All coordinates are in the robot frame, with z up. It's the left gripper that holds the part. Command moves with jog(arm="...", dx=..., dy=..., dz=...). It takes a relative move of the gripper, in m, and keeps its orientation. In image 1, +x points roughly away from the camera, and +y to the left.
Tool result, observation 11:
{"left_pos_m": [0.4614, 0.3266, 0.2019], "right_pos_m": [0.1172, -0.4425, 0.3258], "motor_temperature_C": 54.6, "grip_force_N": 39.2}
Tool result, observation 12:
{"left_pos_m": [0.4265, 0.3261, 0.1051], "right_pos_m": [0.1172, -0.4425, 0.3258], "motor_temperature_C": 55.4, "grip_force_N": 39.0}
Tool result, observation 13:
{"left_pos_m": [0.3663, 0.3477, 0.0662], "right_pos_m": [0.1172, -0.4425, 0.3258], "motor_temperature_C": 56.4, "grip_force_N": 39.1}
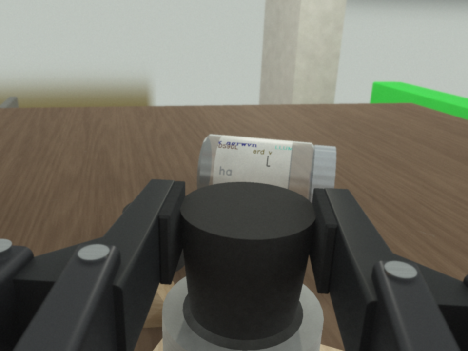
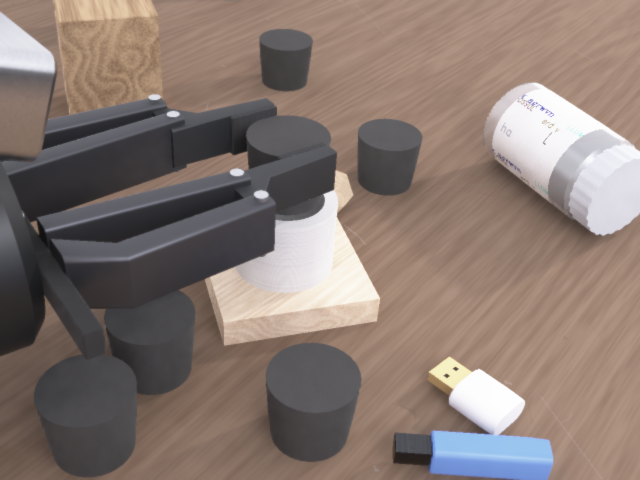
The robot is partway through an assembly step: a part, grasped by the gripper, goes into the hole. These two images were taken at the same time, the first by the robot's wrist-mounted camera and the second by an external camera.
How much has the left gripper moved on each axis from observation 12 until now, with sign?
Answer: [-0.0602, 0.0216, -0.0389]

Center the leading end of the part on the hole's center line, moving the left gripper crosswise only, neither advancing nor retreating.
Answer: jog(arm="left", dx=0.0000, dy=0.0000, dz=0.0000)

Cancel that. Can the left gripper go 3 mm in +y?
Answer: jog(arm="left", dx=0.0000, dy=0.0030, dz=0.0000)
